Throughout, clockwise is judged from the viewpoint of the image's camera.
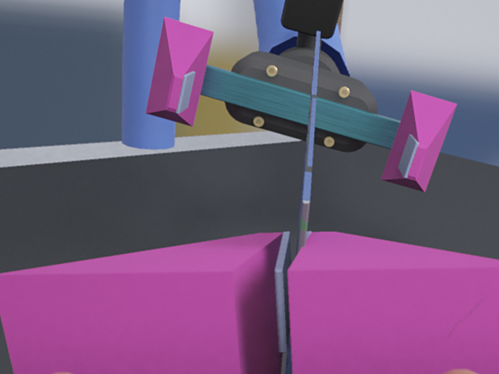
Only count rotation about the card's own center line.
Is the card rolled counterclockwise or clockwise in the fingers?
Clockwise
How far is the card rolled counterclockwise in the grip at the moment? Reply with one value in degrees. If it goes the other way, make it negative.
-7
